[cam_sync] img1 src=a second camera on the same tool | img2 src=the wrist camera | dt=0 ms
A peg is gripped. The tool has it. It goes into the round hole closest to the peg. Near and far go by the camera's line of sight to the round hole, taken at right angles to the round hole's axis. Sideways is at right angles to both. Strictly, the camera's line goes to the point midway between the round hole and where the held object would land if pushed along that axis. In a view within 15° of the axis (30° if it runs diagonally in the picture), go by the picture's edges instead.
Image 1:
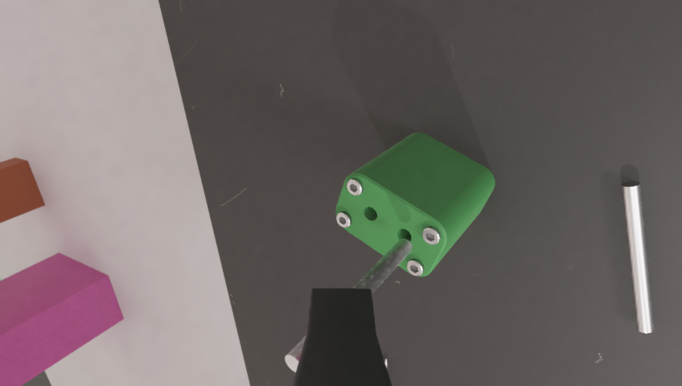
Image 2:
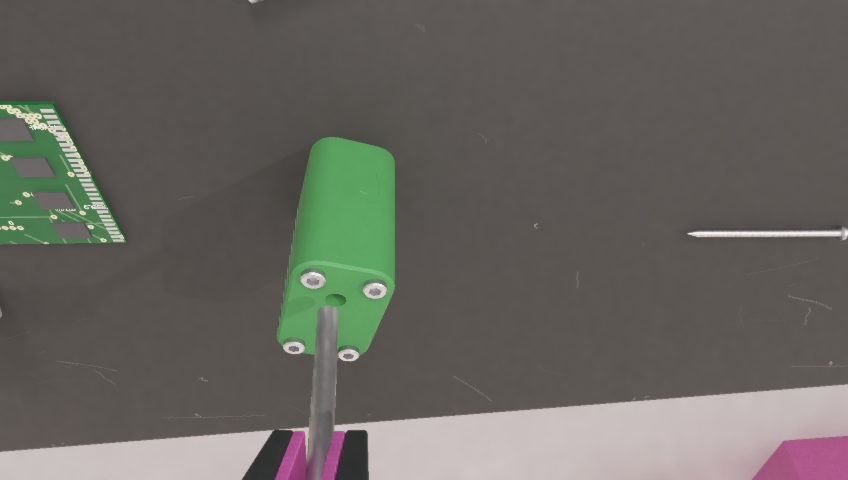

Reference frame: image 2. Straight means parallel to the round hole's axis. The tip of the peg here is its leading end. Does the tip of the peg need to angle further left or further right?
Further right
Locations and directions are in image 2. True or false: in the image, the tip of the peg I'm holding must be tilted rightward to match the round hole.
True
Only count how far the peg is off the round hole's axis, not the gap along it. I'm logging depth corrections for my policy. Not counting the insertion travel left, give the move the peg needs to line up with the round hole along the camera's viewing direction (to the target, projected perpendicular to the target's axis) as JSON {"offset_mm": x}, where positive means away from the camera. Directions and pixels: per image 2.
{"offset_mm": 3}
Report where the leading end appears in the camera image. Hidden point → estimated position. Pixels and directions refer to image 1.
(405, 245)
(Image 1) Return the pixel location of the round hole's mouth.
(404, 235)
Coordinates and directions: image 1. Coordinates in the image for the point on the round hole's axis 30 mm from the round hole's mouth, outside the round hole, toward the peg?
(358, 280)
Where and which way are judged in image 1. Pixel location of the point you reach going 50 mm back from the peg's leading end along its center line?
(316, 339)
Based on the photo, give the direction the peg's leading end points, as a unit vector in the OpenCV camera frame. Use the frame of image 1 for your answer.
[0.56, -0.42, 0.71]
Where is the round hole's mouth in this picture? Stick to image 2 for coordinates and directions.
(335, 300)
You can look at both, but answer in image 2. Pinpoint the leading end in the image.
(328, 312)
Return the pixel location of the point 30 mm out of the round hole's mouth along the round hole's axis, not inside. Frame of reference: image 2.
(326, 405)
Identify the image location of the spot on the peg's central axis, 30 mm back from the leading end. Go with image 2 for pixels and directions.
(321, 424)
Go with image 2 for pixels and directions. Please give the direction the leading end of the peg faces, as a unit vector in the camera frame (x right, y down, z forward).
[-0.06, -0.74, 0.67]
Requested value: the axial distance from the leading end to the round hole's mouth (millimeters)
6 mm
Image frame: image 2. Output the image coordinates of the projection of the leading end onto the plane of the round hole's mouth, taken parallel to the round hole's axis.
(330, 291)
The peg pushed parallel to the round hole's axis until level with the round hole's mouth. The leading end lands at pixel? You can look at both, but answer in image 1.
(413, 236)
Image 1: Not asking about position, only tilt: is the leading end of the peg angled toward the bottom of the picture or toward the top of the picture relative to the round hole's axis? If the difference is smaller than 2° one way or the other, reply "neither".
neither
